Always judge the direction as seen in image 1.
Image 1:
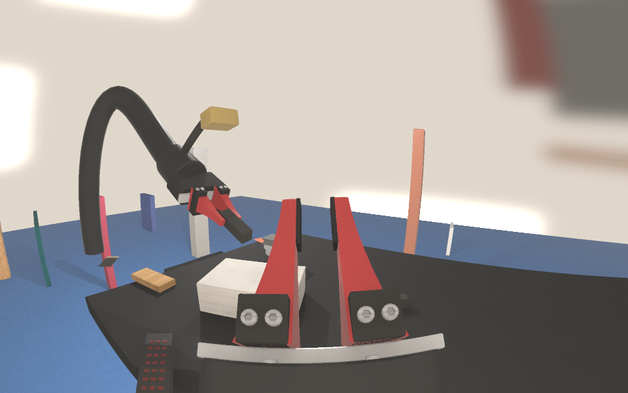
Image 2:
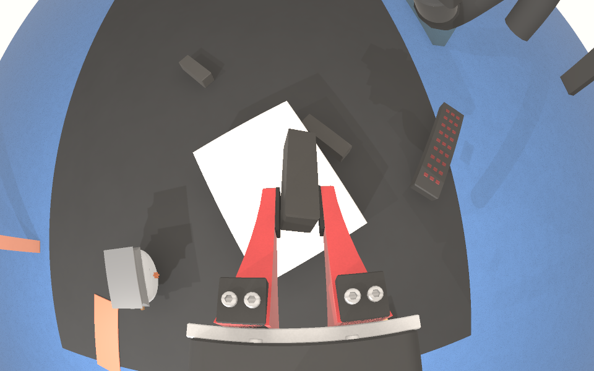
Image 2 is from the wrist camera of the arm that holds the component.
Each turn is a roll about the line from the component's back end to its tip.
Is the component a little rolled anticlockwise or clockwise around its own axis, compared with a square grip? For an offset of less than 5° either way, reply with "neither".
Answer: Anticlockwise

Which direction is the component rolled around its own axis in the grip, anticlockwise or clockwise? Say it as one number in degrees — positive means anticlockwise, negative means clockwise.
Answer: 14.1
